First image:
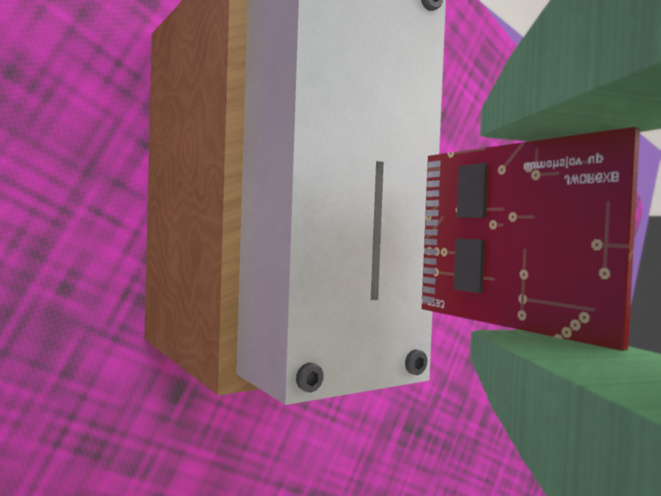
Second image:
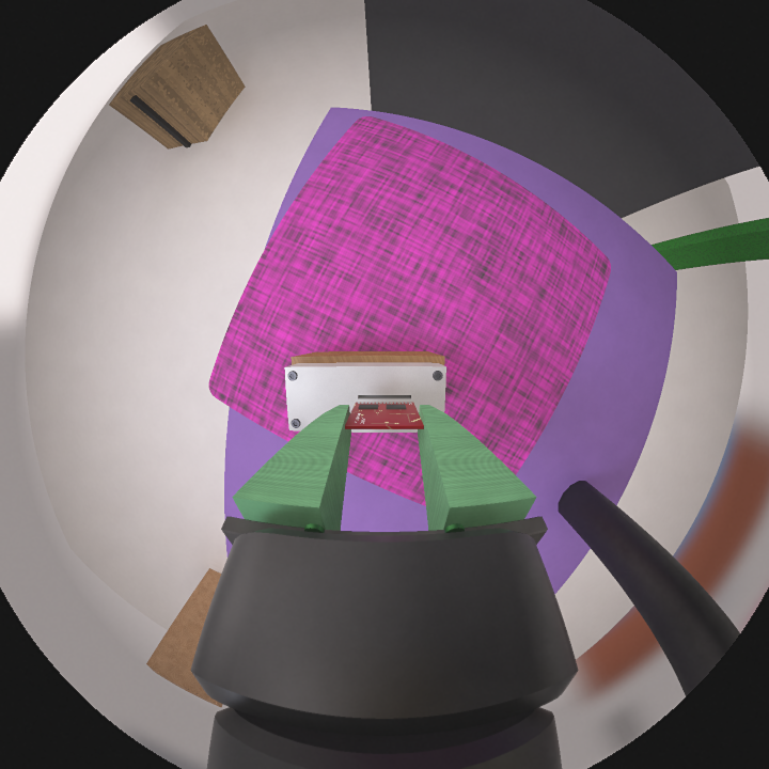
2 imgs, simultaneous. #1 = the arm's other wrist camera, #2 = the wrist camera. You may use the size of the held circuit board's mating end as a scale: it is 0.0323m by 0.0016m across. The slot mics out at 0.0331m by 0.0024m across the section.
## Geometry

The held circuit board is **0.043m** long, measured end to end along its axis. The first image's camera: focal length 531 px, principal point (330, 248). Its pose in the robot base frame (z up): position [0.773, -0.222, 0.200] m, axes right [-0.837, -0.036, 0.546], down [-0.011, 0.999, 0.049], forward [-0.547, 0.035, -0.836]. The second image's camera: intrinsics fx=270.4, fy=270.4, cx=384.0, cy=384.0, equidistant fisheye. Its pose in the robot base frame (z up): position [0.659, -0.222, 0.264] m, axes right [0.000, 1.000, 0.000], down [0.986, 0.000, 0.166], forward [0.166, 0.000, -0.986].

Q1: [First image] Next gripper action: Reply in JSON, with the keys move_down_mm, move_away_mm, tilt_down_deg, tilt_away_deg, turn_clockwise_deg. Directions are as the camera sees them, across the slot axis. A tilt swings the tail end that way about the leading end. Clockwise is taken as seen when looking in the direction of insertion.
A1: {"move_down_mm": 0.0, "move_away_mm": -0.1, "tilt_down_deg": 0, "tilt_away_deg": 0, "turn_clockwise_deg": 0}

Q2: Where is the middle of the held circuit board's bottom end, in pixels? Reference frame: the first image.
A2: (426, 232)

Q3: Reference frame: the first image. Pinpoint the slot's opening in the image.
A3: (377, 231)

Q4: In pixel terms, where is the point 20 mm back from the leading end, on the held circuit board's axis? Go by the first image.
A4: (504, 235)

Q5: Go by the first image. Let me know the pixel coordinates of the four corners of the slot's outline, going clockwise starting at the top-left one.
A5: (375, 160), (383, 161), (378, 300), (370, 300)

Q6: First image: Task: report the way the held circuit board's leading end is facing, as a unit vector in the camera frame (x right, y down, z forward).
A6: [-0.55, -0.05, 0.84]

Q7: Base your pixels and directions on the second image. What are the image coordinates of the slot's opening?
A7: (384, 397)

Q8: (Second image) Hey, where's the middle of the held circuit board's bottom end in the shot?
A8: (384, 403)

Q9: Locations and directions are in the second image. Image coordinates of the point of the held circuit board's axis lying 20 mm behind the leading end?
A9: (384, 412)

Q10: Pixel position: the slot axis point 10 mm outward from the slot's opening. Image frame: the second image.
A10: (384, 400)

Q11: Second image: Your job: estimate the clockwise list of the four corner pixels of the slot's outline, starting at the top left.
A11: (357, 395), (411, 395), (411, 398), (358, 398)

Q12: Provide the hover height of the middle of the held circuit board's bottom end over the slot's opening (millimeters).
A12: 17

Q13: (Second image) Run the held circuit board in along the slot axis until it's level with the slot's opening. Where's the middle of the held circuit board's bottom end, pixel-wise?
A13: (384, 396)

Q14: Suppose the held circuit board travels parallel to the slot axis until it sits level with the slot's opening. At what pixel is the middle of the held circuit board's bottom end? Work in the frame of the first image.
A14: (377, 231)

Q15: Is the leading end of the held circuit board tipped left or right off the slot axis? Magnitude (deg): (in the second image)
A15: 0°

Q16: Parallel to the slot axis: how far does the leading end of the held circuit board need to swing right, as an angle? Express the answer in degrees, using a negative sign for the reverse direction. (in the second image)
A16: 0
